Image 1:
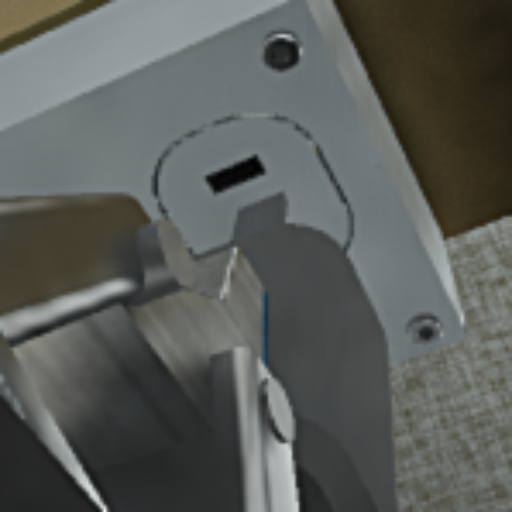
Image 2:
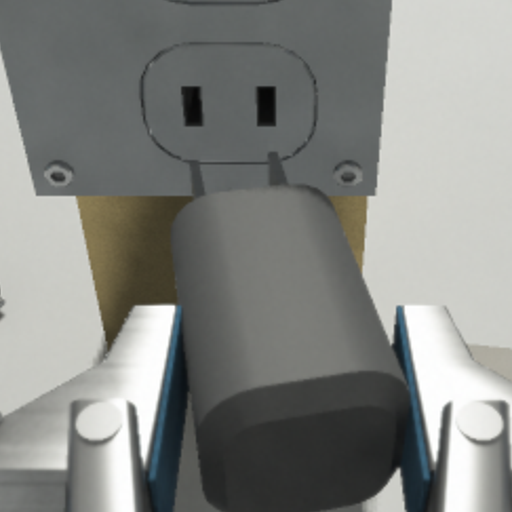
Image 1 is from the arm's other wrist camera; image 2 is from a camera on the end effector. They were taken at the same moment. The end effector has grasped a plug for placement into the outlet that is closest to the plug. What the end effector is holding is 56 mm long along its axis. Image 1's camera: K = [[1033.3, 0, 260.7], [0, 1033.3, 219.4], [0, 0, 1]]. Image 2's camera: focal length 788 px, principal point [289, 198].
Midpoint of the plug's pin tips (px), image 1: [284, 244]
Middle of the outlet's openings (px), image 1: [255, 208]
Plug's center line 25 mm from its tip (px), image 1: [270, 349]
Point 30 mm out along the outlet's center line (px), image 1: [259, 354]
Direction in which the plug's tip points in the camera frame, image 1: [0.08, -0.43, 0.90]
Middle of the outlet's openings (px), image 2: [229, 106]
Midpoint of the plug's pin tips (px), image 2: [234, 171]
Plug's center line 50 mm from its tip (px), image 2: [298, 418]
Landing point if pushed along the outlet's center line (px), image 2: [238, 129]
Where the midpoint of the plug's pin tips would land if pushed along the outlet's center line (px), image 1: [280, 190]
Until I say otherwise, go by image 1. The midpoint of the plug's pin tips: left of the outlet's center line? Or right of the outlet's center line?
Right
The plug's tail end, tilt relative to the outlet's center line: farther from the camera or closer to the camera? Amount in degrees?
Closer, 10°
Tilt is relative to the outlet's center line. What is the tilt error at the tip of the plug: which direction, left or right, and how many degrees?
Right, 5°
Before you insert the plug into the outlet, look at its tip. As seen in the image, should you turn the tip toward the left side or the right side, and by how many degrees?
The left side, 5 degrees
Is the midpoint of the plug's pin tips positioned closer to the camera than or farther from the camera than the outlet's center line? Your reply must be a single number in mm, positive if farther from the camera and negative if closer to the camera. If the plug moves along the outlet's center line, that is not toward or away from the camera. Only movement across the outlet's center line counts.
-3.0
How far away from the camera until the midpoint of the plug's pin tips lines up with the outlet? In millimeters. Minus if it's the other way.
3.0
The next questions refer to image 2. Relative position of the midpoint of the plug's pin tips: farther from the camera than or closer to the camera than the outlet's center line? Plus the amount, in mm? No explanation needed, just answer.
Farther, 4.4 mm
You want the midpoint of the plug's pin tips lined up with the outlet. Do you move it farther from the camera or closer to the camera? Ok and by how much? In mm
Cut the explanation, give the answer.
Closer, 4.4 mm
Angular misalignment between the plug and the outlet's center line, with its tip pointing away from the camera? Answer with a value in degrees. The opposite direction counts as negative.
2
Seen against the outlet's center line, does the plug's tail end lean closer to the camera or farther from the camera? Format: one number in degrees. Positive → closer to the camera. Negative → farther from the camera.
2
